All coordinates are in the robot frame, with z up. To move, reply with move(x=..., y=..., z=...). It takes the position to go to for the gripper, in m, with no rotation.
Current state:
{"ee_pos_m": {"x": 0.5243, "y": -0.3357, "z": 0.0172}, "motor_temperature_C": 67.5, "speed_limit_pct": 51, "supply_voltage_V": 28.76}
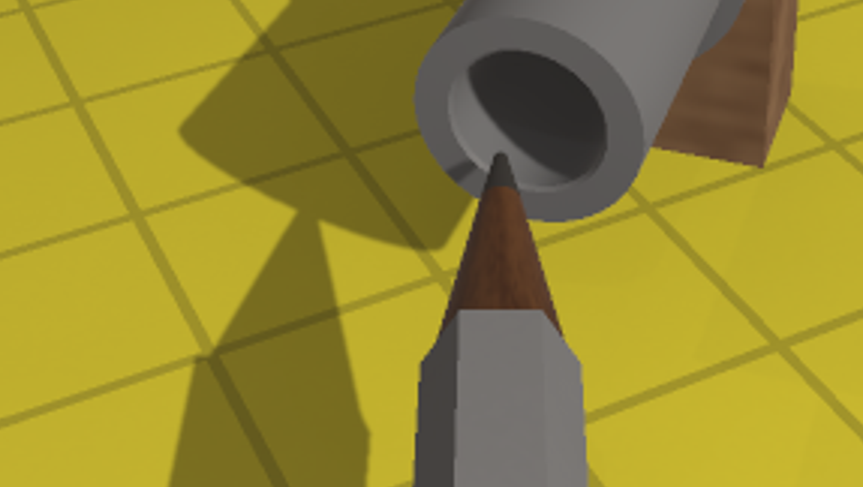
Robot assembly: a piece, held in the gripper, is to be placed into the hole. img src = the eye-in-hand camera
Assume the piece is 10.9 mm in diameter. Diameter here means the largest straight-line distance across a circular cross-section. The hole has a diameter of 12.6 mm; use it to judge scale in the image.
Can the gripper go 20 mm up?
move(x=0.5243, y=-0.3357, z=0.0372)
